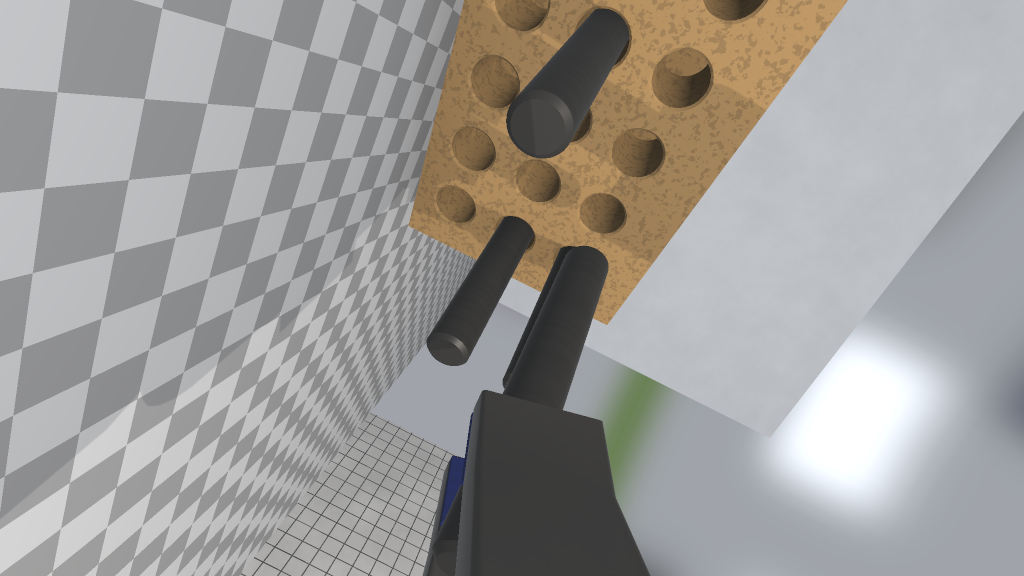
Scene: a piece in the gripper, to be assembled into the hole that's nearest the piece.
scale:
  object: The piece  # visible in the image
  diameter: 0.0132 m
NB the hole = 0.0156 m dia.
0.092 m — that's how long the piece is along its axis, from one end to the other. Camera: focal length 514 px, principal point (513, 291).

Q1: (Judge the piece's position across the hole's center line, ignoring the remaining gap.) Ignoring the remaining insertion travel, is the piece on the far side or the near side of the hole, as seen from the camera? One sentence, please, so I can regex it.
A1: It is on the near side.
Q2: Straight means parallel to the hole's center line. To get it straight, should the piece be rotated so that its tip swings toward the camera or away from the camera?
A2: Toward the camera
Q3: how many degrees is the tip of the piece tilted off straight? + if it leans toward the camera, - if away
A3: -2°
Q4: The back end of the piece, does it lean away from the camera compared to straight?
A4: No
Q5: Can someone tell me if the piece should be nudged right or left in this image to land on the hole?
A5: It should be nudged left.
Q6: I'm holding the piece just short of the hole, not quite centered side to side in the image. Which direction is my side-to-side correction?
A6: Leftward.
